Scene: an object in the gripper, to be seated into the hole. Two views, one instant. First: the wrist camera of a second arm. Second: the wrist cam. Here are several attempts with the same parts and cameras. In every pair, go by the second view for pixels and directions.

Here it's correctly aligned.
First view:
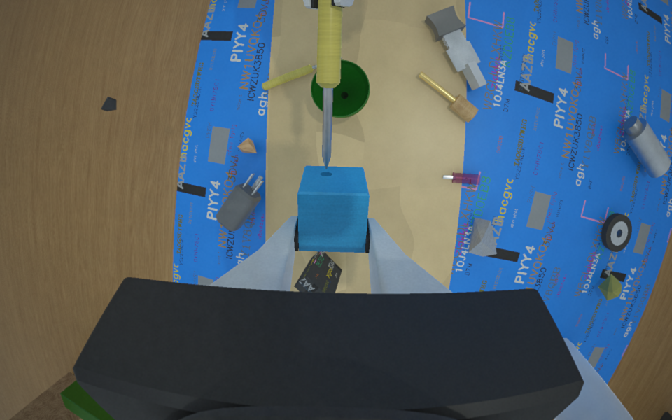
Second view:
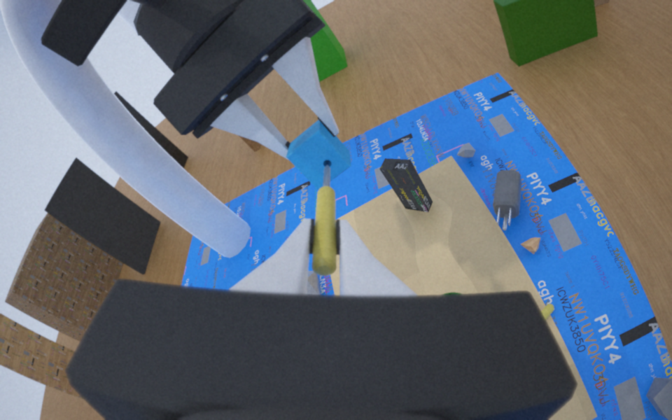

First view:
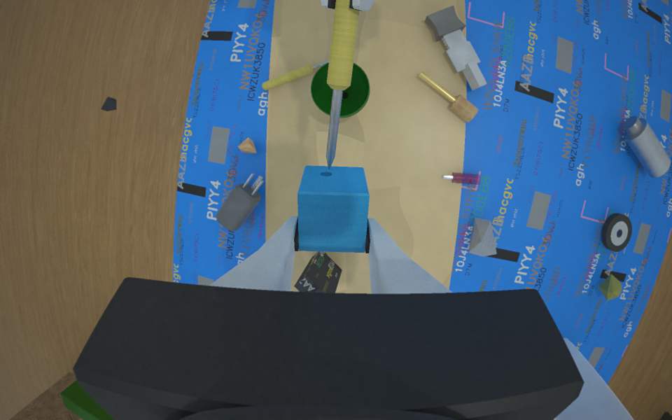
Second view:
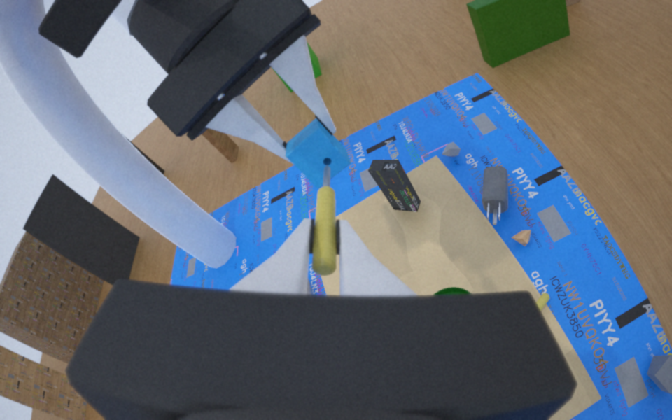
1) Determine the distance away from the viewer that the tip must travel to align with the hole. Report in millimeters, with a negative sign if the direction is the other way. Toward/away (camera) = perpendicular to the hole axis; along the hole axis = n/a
-1.6
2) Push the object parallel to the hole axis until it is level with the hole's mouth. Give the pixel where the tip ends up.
(327, 164)
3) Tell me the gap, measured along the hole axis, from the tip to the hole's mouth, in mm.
1.8

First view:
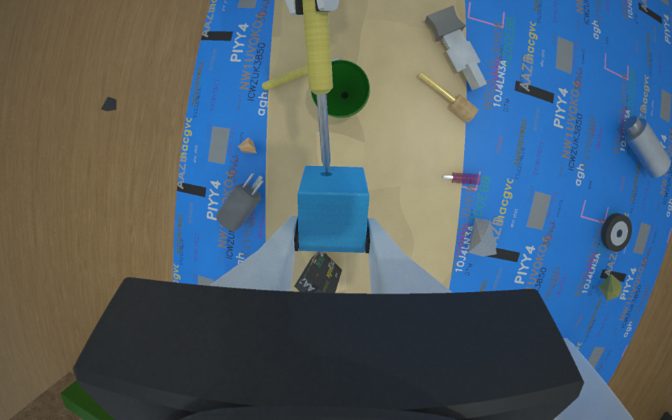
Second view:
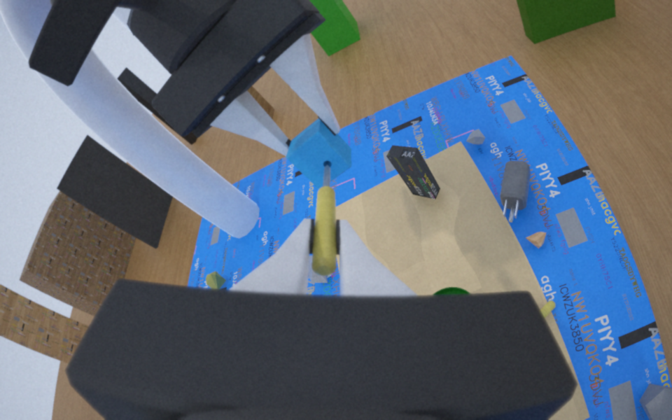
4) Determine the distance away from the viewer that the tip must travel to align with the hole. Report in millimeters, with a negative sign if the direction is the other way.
-0.5
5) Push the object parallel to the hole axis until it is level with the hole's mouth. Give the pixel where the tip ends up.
(327, 165)
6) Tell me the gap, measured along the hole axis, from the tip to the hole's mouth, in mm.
0.2

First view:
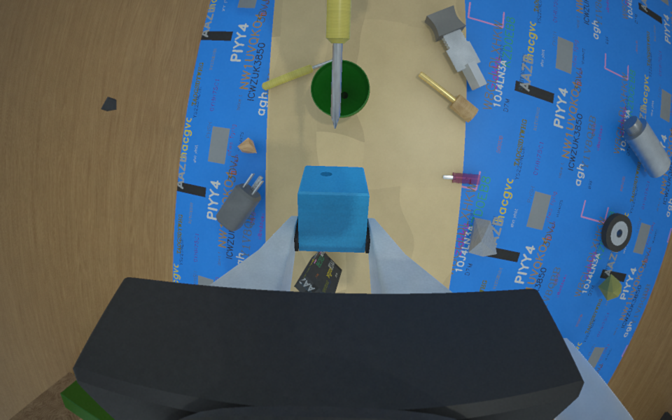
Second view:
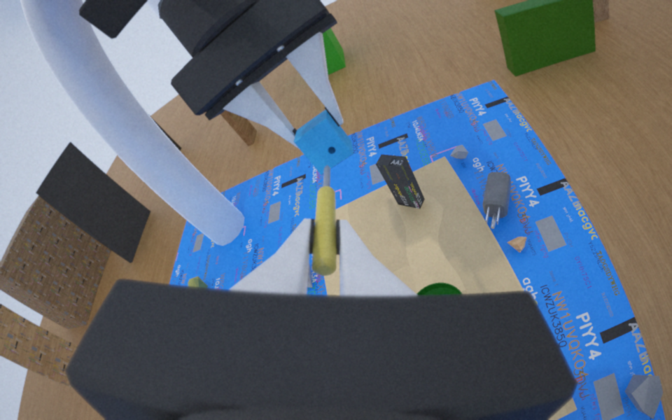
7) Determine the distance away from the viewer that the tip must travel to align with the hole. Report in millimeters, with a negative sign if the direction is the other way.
-1.9
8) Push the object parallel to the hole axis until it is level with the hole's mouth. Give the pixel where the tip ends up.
(327, 152)
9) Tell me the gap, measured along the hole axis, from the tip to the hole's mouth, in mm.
19.5
